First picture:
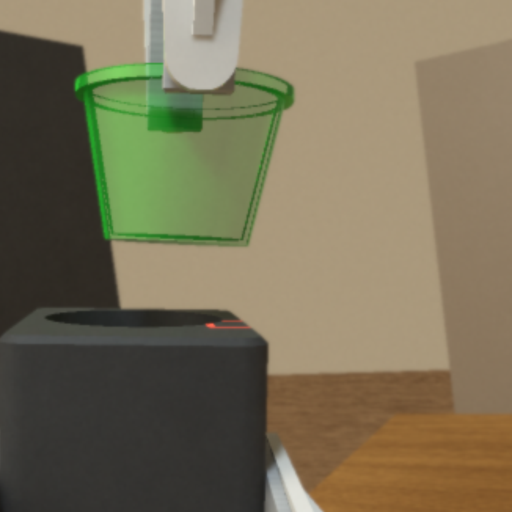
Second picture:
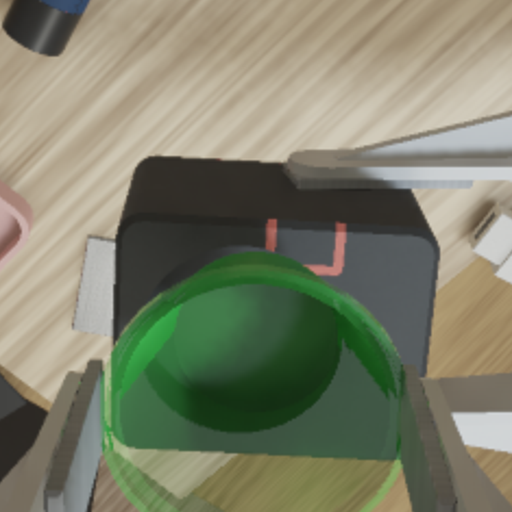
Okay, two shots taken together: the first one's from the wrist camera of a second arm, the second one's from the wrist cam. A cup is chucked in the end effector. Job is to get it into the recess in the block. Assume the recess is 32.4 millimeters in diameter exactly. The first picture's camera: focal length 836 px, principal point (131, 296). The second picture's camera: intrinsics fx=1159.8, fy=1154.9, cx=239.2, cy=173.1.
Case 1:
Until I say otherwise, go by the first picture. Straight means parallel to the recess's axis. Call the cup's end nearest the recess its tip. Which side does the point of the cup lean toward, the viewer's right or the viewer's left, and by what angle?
The viewer's left, 2°
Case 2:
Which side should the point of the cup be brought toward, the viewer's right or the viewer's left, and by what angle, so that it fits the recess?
The viewer's right, 2°
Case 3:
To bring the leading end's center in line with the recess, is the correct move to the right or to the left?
Left
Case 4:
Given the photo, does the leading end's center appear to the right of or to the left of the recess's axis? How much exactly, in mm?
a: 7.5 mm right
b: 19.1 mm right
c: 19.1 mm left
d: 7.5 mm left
a
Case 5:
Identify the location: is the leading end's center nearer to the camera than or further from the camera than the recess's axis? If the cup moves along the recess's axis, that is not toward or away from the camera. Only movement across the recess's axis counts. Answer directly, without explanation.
Nearer
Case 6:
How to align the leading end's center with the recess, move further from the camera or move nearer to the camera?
Further
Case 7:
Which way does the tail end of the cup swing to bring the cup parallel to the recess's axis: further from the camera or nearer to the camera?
Nearer
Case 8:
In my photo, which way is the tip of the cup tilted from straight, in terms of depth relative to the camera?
Toward the camera
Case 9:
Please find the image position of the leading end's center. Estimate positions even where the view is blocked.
(176, 242)
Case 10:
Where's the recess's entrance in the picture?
(133, 317)
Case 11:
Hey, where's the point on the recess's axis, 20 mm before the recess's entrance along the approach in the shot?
(134, 207)
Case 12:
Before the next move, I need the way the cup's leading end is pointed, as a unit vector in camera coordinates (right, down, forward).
[-0.05, 1.00, 0.04]
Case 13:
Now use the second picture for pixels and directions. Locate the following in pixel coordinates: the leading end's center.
(255, 335)
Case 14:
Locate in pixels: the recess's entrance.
(240, 341)
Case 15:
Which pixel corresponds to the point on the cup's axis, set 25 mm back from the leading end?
(254, 410)
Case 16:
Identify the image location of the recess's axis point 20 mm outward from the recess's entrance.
(241, 401)
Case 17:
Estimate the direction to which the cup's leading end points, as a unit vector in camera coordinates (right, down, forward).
[0.02, -0.24, 0.97]
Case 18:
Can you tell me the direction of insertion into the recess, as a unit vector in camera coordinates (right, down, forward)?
[-0.01, -0.28, 0.96]
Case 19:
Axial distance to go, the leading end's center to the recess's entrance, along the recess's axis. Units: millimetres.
13.7 mm
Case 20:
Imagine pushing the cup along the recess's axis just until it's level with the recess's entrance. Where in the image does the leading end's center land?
(254, 298)
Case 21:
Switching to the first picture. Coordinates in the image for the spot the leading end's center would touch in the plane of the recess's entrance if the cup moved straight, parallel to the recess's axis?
(175, 319)
